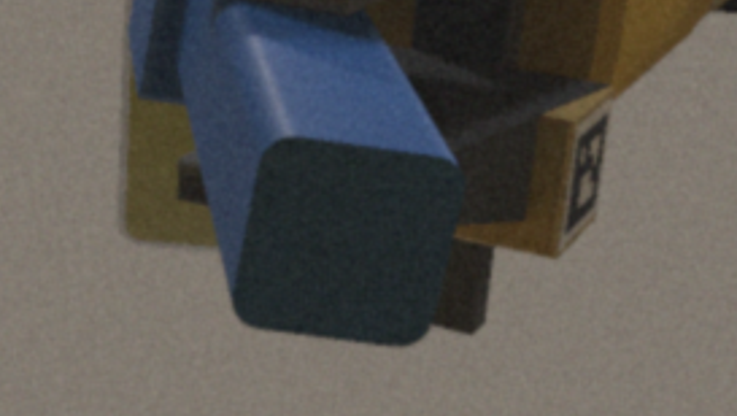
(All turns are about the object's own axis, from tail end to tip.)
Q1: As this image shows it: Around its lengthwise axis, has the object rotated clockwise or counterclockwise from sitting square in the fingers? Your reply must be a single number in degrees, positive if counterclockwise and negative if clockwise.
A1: -7

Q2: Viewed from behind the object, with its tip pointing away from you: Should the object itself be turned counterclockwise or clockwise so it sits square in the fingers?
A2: Clockwise

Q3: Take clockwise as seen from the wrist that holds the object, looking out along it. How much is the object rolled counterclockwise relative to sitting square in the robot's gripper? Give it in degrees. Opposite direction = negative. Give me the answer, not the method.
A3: 7
